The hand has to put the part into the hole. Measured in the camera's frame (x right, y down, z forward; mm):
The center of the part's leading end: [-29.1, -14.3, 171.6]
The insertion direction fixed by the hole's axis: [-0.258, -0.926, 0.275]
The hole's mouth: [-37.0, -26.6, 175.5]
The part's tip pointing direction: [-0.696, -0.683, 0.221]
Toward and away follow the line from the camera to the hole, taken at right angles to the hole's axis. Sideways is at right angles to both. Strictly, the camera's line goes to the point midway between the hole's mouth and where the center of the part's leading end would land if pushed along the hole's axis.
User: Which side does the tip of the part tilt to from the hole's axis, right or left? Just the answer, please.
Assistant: left

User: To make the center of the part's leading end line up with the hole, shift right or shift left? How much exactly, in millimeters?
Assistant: left, 4 mm

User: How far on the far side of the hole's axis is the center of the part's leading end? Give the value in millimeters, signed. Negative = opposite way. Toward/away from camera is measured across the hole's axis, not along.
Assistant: -1

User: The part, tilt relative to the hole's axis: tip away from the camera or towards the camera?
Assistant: away
